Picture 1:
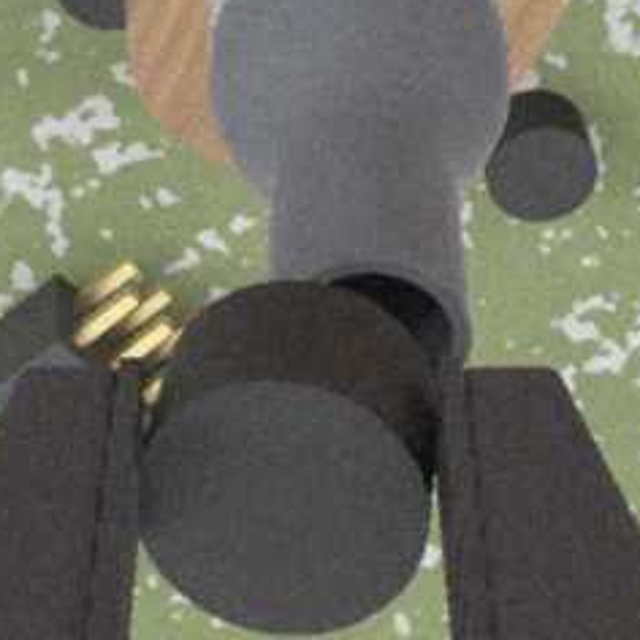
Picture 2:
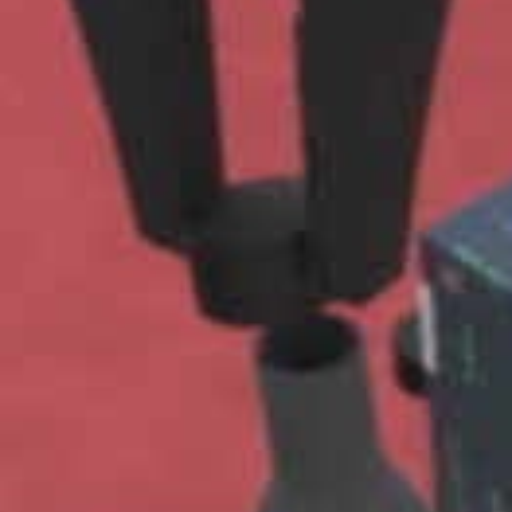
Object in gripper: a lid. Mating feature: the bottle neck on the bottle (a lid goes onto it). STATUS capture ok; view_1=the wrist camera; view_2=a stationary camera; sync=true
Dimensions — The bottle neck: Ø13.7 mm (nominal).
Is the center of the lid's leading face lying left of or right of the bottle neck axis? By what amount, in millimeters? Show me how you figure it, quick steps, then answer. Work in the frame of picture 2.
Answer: Leading end at [271, 294], bottle neck at [308, 344]
Gap along the axis ≈ 5.8 mm
Pushed straight on, it lands at [278, 333]
Its miss has a component of 28.1 px left
Scale that way ≈ 8.45 px/mm
Offset = 28.1 / 8.45 = 3.3 mm
So: 3.3 mm left
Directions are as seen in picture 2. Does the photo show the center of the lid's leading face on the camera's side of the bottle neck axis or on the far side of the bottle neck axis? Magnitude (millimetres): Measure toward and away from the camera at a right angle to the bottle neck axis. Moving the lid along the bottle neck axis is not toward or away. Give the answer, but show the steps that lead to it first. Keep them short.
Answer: Picture 2: leading end at [271, 294], bottle neck at [308, 344]
Picture 1: leading end at [300, 399], bottle neck at [369, 341]
Let g be the gap along the axis, d the offset away from picture 2's camera, and s the offset to the right in picture 2
s ≈ -3.3 mm
In picture 2 it looks 6.5 mm out along the axis: 0.82 g + 0.58 d = 6.5
In picture 1 it looks 3.4 mm out along the axis: 0.64 g - 0.6 d - 0.48 s = 3.4
Solving: g = 5.7 mm, d = 3.1 mm
So: 3.1 mm to the far side
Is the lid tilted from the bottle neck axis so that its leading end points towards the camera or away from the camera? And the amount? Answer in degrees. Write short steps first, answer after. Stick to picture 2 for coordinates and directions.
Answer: Leading end at [271, 294]
10 mm back along its center line: [256, 218]
If it were straight, that would be at [258, 224]
The difference has a component of 6.9 px away from the camera
At about 4.7 px/mm, that's 6.9 / 4.7 = 1.5 mm
Its tail end leans asin(1.5 / 10) = 9° that way, so its leading end points towards the camera
So: 9° towards
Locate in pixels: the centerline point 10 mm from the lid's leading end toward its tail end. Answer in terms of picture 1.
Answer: [282, 499]
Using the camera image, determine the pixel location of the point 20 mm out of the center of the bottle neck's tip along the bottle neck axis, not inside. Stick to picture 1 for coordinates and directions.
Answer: [377, 569]
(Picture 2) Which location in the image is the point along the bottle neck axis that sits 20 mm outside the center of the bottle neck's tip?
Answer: [284, 203]
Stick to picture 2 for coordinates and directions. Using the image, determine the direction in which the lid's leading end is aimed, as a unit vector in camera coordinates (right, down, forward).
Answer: [0.16, 0.87, 0.47]
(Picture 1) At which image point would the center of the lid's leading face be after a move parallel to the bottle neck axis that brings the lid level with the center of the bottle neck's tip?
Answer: [300, 339]
